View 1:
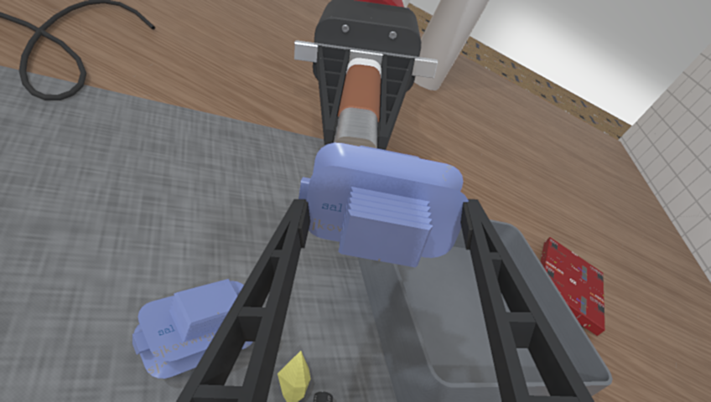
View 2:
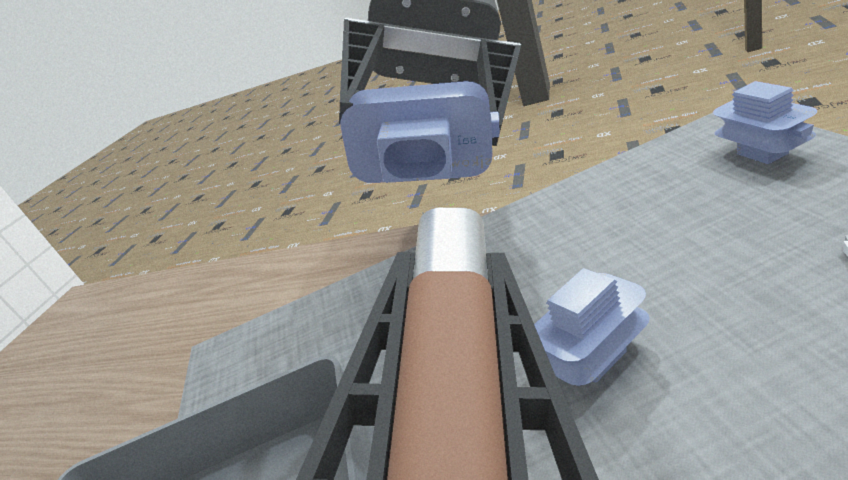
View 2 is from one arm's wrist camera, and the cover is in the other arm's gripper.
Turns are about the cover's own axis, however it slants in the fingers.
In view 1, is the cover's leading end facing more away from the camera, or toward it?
away
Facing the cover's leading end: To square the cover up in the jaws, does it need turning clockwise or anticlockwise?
clockwise
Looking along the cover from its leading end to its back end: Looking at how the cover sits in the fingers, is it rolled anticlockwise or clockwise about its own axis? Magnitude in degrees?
anticlockwise, 13°
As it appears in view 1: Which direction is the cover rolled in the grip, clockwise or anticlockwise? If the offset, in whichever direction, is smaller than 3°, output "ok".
clockwise
